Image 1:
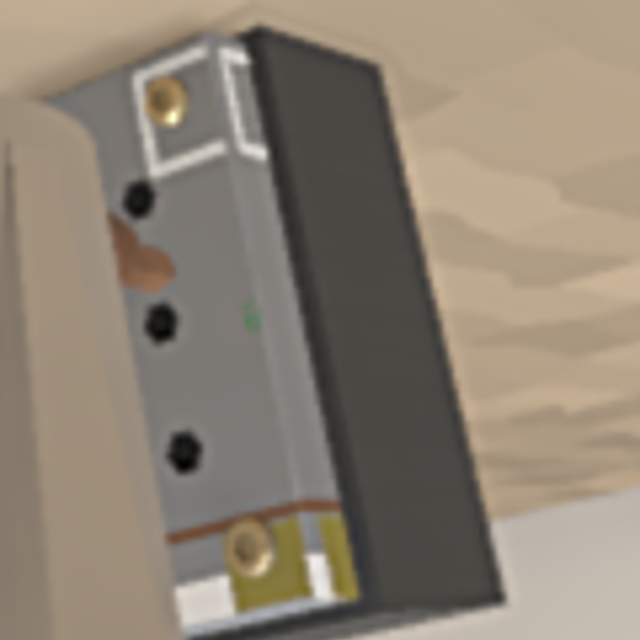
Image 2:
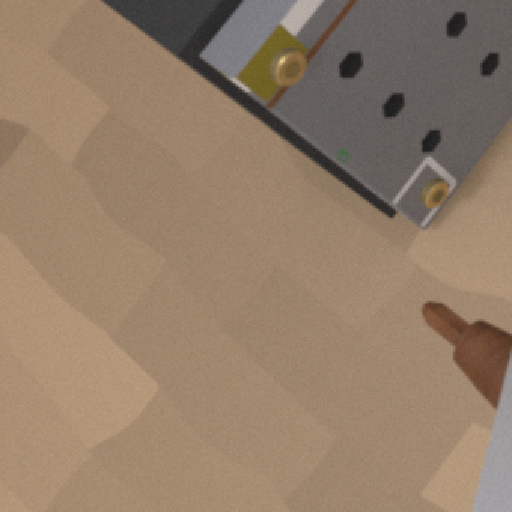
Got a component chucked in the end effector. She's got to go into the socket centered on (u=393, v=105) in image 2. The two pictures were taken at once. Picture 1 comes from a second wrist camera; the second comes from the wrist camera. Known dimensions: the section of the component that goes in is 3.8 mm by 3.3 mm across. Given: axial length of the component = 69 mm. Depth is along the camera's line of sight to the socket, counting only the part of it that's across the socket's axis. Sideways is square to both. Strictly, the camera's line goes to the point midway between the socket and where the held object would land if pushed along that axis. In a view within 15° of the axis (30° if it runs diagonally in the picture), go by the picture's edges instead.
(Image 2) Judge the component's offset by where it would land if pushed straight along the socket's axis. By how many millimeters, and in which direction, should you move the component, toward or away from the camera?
3.7 mm away from the camera
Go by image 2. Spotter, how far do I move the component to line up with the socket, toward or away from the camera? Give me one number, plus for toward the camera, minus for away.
-3.7 mm
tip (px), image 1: [167, 273]
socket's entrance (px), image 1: [161, 322]
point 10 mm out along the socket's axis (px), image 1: [96, 314]
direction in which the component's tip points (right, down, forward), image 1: [0.62, 0.27, 0.73]
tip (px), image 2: [425, 306]
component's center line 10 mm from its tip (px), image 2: [482, 351]
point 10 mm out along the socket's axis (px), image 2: [442, 138]
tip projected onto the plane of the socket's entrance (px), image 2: [297, 206]
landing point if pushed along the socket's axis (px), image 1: [339, 300]
